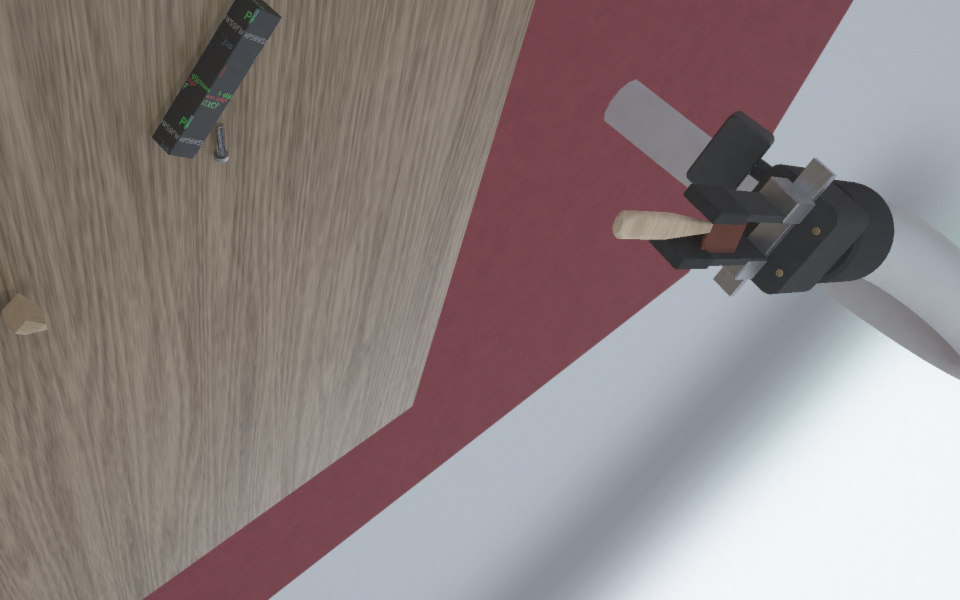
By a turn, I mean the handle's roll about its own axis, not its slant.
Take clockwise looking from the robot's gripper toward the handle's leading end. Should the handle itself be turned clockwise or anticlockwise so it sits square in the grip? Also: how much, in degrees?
17° anticlockwise
